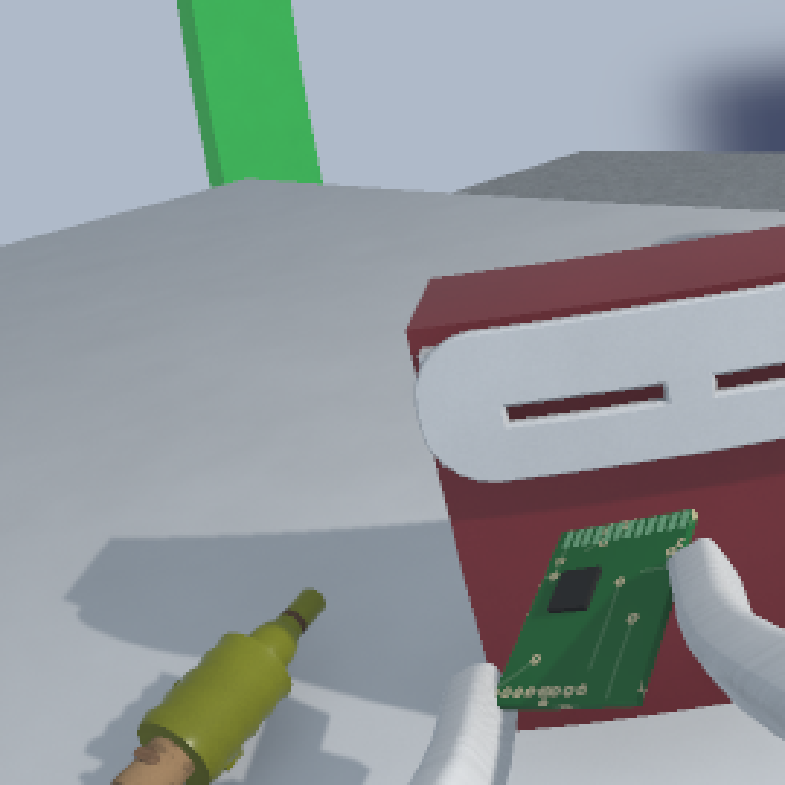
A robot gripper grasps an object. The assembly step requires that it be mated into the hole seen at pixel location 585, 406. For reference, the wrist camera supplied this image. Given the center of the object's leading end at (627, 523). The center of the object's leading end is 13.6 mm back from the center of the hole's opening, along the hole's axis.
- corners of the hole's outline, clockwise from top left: (505, 408), (663, 386), (665, 402), (508, 424)
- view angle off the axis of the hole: 25 deg
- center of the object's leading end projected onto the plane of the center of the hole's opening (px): (623, 482)
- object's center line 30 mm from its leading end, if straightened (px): (641, 639)
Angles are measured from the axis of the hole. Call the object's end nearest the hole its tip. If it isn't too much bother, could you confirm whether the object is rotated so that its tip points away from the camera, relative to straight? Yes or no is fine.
No
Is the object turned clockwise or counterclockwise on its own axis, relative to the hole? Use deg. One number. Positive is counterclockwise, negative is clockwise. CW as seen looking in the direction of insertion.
22
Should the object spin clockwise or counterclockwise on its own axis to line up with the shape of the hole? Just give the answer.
clockwise
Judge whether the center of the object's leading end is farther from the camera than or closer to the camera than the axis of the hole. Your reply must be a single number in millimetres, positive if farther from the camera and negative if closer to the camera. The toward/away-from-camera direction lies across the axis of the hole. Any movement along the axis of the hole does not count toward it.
15.2
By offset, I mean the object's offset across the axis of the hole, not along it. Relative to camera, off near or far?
Far
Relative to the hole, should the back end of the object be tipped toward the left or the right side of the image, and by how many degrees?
Toward the right side, 19 degrees
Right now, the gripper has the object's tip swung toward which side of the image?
Right
